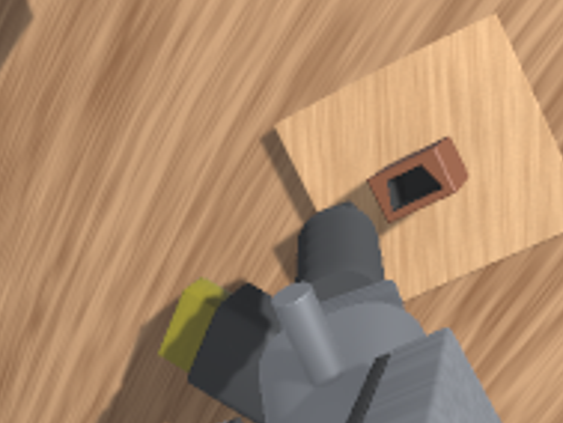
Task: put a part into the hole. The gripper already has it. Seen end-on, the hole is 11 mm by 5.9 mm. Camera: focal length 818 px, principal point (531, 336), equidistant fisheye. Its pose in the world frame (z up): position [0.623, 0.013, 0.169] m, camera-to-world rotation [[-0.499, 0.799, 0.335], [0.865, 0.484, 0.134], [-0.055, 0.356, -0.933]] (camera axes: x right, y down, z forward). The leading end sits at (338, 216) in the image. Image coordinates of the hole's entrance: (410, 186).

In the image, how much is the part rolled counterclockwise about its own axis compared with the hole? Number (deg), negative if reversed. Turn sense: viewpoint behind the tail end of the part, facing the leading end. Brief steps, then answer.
Across its leading end, its midline runs from (315, 224) to (361, 208)
Matched to the hole, that would run from (316, 227) to (359, 204)
So it's rolled about 10° clockwise
Answer: -10
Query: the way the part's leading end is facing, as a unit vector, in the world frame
[0.00, -0.32, -0.95]
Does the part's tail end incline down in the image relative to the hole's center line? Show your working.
Leading end at (338, 216)
50 mm back along its center line: (345, 356)
If it were straight, that would be at (232, 302)
The difference has a component of 59.7 px down in the image
At about 7.29 px/mm, that's 59.7 / 7.29 = 8.2 mm
Its tail end leans asin(8.2 / 50) = 9° that way, so its leading end points up in the image
Answer: Yes
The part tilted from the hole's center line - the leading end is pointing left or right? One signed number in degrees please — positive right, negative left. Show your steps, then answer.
Leading end at (338, 216)
50 mm back along its center line: (345, 356)
If it were straight, that would be at (232, 302)
The difference has a component of 99.9 px right
At about 7.16 px/mm, that's 99.9 / 7.16 = 14.0 mm
Its tail end leans asin(14.0 / 50) = 16° that way, so its leading end points left
Answer: -16
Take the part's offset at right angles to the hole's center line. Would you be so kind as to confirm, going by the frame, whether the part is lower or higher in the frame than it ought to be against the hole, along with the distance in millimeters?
Lower, 4.7 mm
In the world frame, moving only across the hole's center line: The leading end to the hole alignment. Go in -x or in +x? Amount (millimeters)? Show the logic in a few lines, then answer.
Move right ≈ 13.2 mm, along [-0.50, 0.87, 0.00]
Move down in the image ≈ -4.7 mm, along [0.87, 0.50, 0.00]
x: 13.2 × -0.5 + -4.7 × 0.87 = -10.7 mm
Answer: -x, 10.7 mm
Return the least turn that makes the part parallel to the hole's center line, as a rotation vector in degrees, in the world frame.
[19, 0, 0]
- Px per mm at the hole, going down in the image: 5.3
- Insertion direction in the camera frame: [0.06, -0.36, 0.93]
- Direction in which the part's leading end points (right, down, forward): [-0.23, -0.50, 0.84]
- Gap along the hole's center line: 4.2 mm
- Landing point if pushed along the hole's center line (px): (344, 211)
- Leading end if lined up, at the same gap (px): (406, 190)
